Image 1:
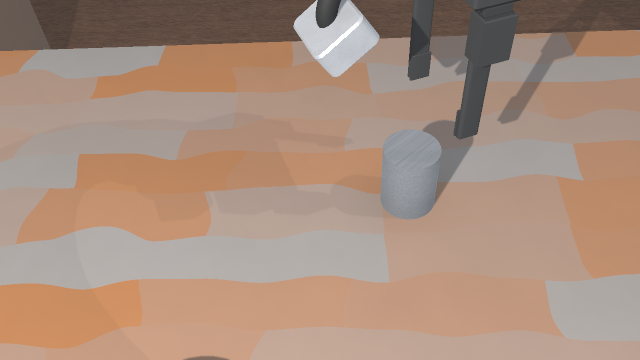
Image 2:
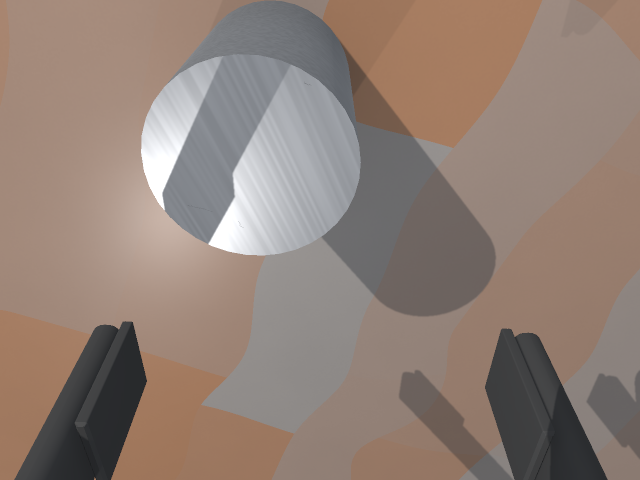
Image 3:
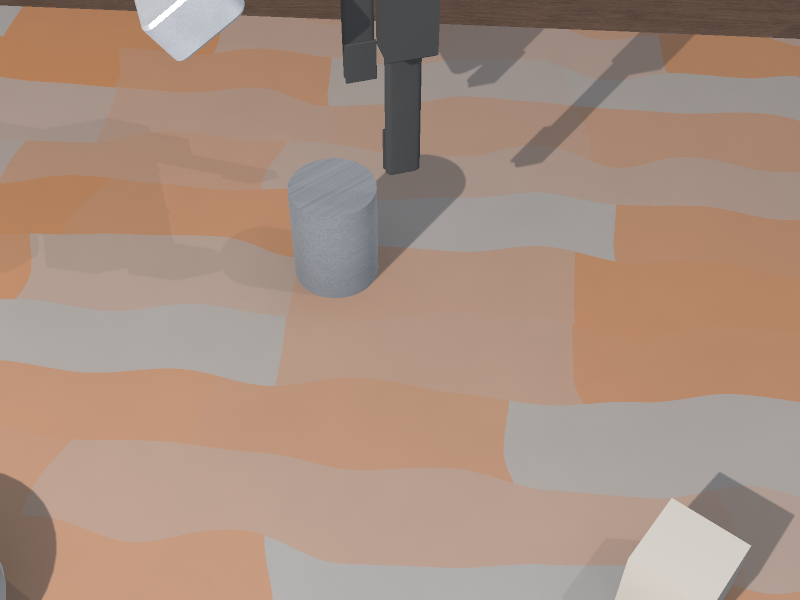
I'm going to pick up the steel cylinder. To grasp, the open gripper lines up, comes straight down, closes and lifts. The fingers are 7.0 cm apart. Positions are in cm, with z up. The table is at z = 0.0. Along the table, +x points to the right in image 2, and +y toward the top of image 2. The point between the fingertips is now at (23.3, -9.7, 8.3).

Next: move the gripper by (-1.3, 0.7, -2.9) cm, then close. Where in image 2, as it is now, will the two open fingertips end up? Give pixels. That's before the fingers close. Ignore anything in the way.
(117, 242) and (409, 247)

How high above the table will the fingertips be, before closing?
5.3 cm

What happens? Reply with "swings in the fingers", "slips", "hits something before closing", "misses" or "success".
slips
